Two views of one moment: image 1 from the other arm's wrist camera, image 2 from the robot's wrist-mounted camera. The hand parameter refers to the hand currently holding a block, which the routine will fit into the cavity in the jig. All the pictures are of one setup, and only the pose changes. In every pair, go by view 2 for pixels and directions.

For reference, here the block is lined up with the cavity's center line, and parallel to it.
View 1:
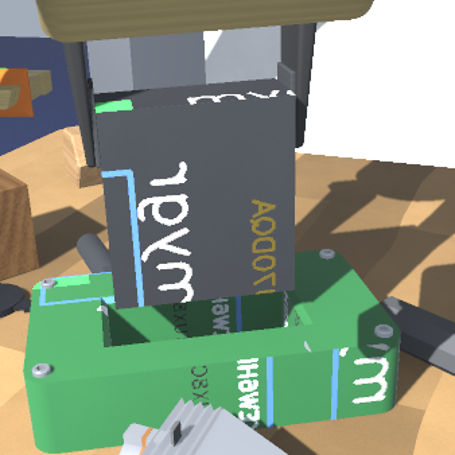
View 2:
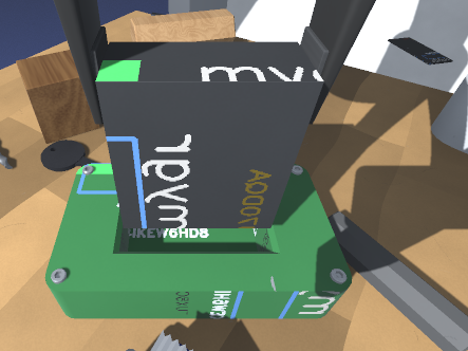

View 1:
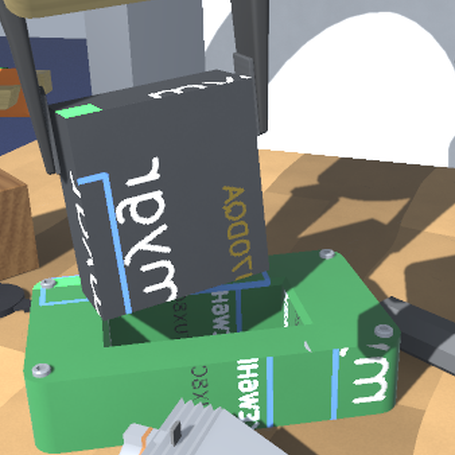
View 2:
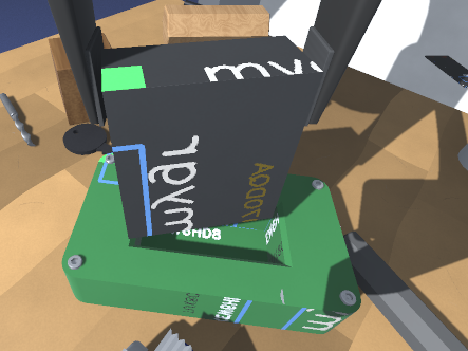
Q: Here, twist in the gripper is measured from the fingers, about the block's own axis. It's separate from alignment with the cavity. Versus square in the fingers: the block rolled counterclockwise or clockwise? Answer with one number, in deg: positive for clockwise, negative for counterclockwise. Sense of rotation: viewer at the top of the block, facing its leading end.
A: -10
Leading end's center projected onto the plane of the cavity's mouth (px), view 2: (192, 220)
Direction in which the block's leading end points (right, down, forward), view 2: [0.00, 0.72, 0.70]

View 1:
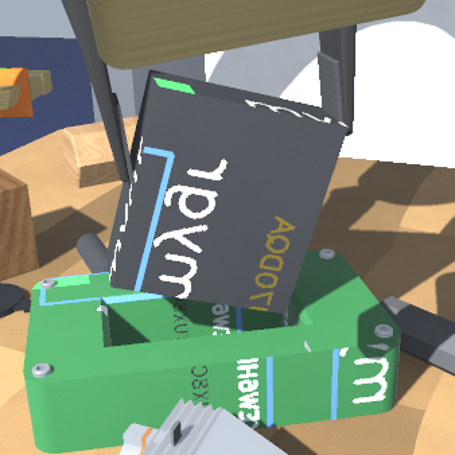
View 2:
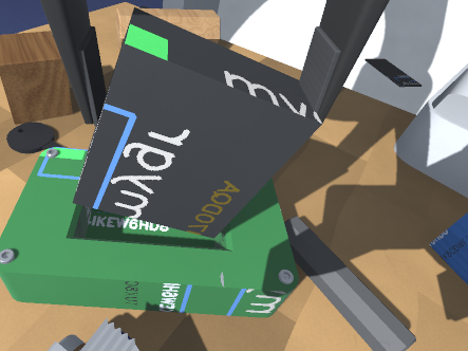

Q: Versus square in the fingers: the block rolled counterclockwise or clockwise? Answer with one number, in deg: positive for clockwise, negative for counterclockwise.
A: 0
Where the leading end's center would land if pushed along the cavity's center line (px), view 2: (148, 214)
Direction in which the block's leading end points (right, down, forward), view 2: [-0.40, 0.65, 0.65]
